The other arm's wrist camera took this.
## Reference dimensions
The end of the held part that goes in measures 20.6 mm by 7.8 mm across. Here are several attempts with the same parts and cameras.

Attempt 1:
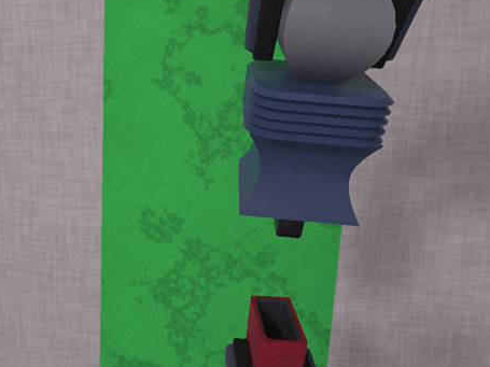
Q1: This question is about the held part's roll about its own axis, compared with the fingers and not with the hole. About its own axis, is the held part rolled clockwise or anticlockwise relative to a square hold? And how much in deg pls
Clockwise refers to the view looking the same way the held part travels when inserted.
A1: 0°
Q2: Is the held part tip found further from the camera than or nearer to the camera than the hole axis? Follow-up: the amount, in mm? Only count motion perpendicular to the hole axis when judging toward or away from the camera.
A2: Further, 8.7 mm
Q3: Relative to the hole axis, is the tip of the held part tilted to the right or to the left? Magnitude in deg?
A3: Left, 3°
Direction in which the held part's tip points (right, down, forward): [-0.07, 0.86, 0.51]
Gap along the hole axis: 30.4 mm

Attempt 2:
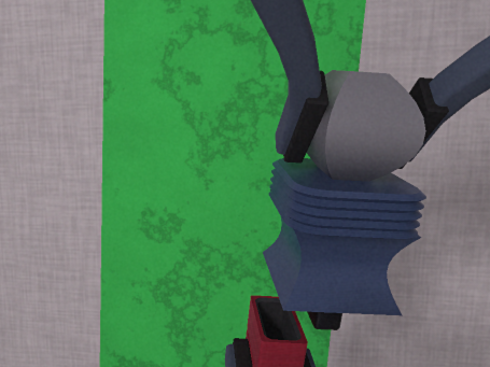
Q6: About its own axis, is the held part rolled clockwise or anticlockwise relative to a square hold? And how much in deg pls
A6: 0°
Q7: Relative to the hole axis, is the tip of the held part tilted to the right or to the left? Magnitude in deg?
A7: 0°
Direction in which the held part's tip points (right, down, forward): [-0.06, 0.94, 0.33]
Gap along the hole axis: 3.8 mm

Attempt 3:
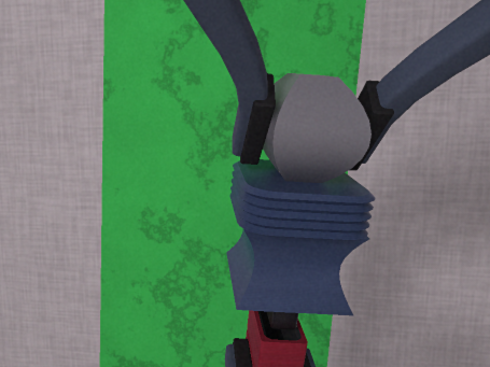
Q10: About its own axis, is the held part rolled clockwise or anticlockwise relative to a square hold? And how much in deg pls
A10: 0°
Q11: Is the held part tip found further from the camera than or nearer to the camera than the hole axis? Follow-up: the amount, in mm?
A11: 0.0 mm
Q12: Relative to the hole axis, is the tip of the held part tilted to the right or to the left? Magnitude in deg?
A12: 0°
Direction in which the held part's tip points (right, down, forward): [-0.06, 0.94, 0.33]
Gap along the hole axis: 2.1 mm

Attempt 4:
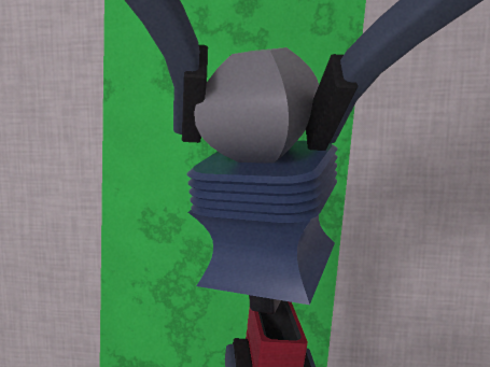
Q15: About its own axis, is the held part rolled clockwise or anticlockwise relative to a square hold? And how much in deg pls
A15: Clockwise, 26°
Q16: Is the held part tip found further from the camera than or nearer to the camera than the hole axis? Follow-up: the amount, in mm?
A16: Nearer, 1.2 mm
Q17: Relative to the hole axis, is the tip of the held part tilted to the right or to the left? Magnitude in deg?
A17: Right, 9°
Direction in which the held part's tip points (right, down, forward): [0.10, 0.93, 0.36]
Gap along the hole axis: 8.3 mm

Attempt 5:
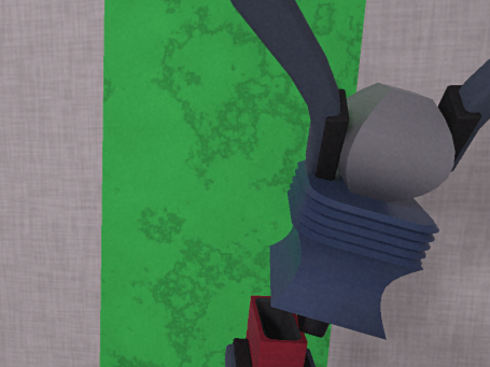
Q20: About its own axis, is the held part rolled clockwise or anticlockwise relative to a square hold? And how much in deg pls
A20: Clockwise, 1°
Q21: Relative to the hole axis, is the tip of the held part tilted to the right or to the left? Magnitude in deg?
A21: Left, 11°
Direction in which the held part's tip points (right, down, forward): [-0.24, 0.89, 0.40]
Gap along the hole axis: 1.3 mm
